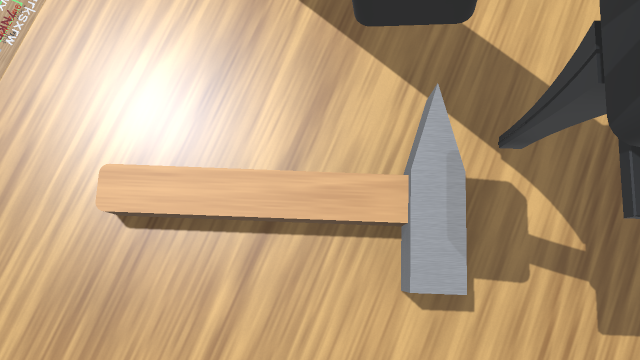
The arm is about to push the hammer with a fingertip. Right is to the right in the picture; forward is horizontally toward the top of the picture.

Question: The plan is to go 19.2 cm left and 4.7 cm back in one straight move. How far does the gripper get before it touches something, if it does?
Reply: About 2.8 cm
